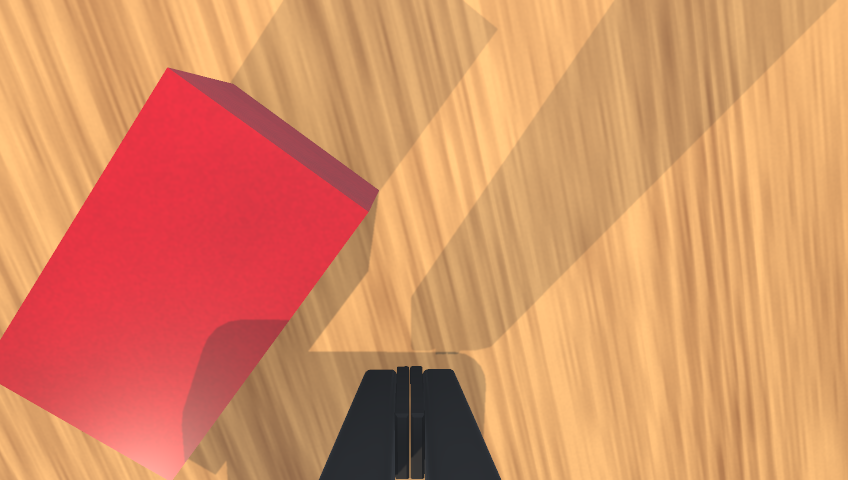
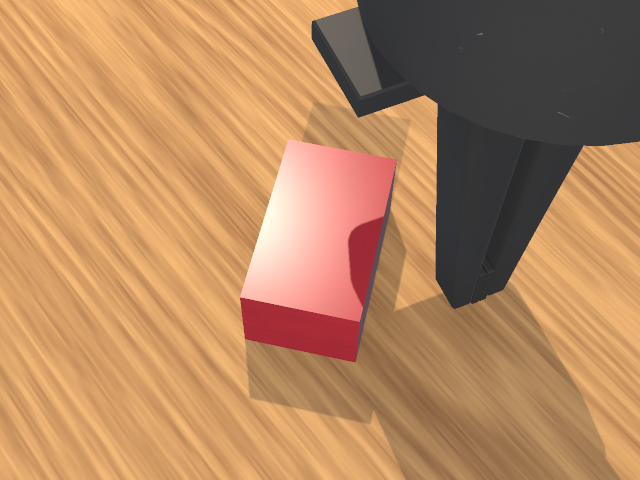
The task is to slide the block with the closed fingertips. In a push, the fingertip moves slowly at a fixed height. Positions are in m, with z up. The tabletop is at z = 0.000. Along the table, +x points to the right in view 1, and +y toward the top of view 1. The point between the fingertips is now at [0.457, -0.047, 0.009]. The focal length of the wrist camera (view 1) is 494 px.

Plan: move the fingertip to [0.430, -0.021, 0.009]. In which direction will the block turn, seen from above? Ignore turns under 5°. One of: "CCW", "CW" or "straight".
CCW
